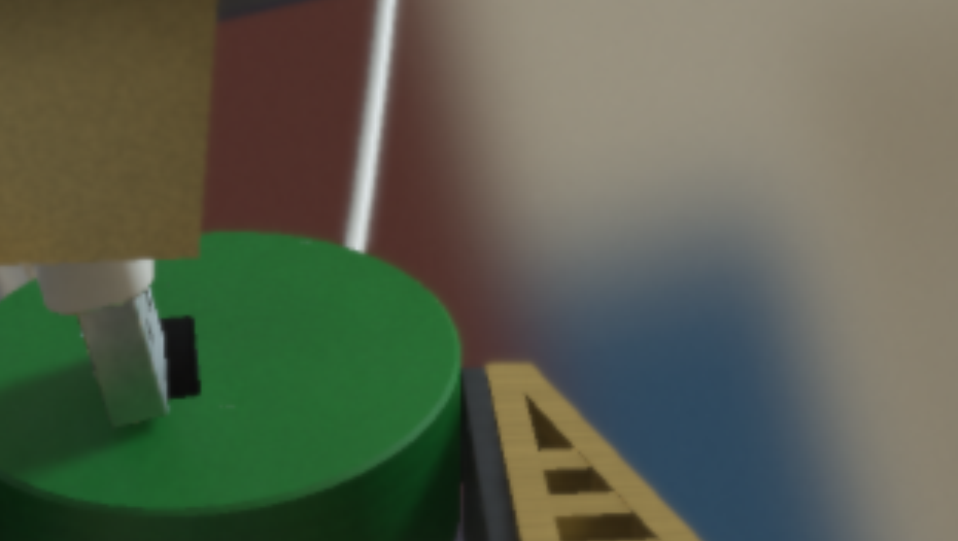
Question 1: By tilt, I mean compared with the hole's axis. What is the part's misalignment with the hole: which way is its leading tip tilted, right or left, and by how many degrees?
Right, 9 degrees
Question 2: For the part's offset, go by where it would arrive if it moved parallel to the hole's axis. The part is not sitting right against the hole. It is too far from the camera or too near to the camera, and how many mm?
Too near to the camera, by 4.0 mm.
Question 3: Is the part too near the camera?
Yes
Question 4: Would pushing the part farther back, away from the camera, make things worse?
No
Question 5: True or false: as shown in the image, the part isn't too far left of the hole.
False
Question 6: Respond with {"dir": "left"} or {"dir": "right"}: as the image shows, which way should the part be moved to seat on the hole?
{"dir": "right"}
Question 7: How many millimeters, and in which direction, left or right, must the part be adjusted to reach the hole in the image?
2.4 mm, right
